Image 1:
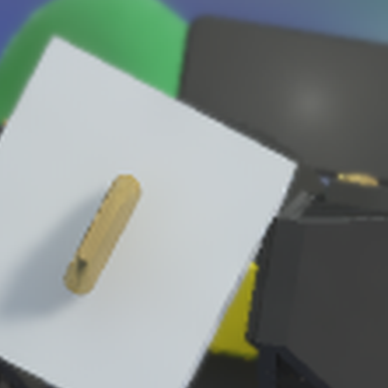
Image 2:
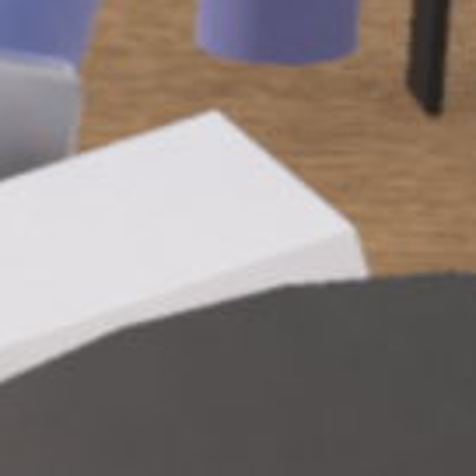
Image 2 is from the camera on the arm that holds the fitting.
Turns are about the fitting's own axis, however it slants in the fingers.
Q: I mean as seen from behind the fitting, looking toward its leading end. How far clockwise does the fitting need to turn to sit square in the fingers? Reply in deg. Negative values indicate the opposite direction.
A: 18.1
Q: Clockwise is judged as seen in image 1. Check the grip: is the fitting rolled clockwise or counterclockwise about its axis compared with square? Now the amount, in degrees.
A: Clockwise, 18.1 deg
